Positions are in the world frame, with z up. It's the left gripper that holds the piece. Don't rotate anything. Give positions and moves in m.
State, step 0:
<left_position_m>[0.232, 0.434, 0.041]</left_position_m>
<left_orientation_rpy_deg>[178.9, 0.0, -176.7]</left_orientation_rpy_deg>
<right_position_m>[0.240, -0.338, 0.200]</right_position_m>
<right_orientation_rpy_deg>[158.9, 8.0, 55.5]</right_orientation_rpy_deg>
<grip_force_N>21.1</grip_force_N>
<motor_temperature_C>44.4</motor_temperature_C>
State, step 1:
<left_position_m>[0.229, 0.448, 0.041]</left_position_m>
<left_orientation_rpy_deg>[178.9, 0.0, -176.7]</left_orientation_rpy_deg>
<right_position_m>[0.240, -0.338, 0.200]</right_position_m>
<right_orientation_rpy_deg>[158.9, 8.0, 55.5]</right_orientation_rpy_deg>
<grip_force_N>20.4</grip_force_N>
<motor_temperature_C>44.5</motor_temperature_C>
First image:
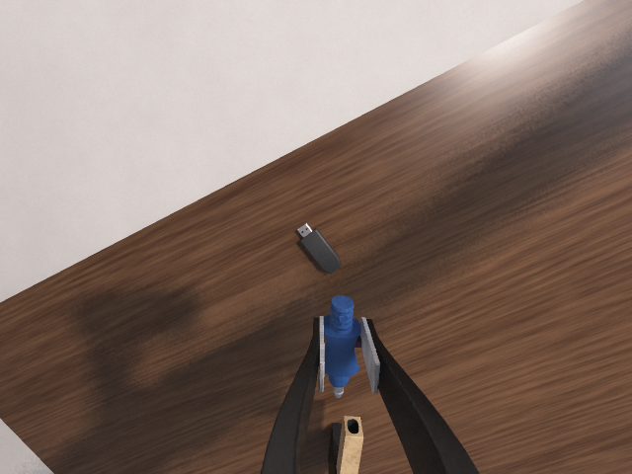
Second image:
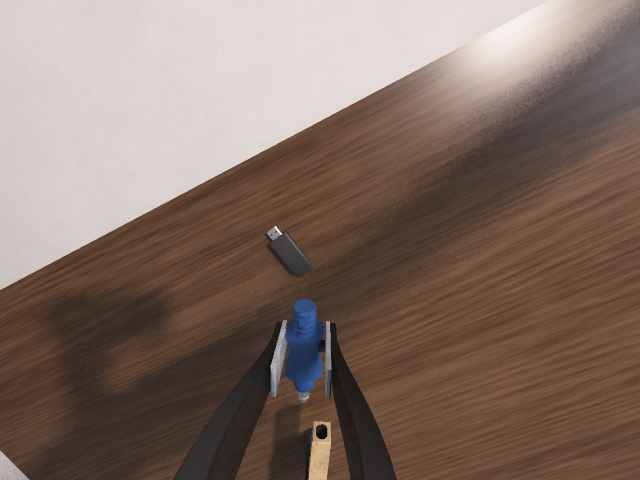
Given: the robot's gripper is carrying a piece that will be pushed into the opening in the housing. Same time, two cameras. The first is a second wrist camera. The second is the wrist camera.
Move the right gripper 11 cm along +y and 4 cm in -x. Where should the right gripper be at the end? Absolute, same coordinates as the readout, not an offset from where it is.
[0.200, -0.228, 0.200]

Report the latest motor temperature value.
44.5 C

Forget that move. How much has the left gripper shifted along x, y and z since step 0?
[-0.003, 0.014, 0.000]
